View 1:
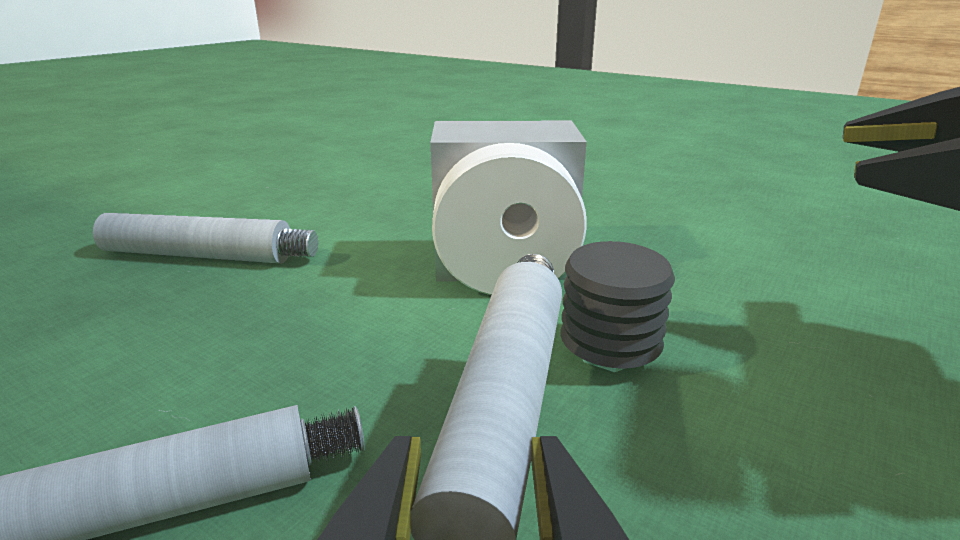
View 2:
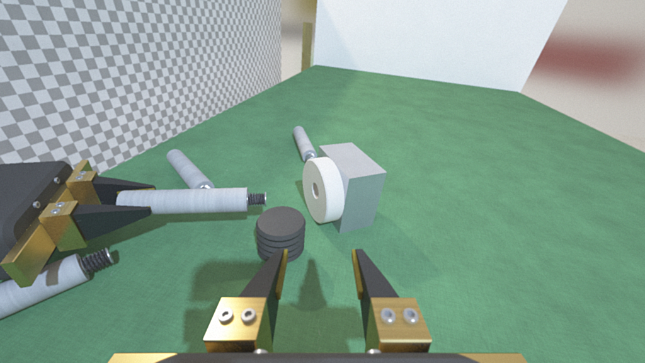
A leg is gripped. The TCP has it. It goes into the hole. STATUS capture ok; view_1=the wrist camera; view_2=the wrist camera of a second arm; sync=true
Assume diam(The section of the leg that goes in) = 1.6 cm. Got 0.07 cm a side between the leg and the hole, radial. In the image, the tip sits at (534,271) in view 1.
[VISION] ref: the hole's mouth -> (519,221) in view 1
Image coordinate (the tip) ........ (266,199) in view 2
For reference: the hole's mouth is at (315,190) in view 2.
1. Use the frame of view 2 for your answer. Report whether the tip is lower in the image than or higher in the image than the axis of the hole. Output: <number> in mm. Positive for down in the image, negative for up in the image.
-0.2
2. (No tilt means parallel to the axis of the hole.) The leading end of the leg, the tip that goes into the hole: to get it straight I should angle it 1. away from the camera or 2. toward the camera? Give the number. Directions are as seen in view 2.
1
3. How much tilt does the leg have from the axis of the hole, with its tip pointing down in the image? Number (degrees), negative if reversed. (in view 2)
+9
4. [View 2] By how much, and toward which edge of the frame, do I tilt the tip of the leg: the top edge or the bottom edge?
9° toward the top edge
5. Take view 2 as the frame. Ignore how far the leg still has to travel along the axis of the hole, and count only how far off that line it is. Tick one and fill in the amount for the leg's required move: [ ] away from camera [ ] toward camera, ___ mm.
Away from camera, 1.8 mm
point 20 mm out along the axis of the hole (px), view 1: (523,237)
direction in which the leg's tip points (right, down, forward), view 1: [0.20, -0.42, 0.88]
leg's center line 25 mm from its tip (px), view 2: (240,199)
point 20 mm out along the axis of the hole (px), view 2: (298,193)
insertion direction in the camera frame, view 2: [0.91, -0.15, 0.38]
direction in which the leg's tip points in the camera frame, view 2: [0.97, -0.01, 0.22]
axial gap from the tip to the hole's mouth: 55.8 mm
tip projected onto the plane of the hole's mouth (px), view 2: (315,190)
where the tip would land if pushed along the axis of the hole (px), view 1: (522,218)
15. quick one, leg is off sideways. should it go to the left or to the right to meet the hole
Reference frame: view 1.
to the left
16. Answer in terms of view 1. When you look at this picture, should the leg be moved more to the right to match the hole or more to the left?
left
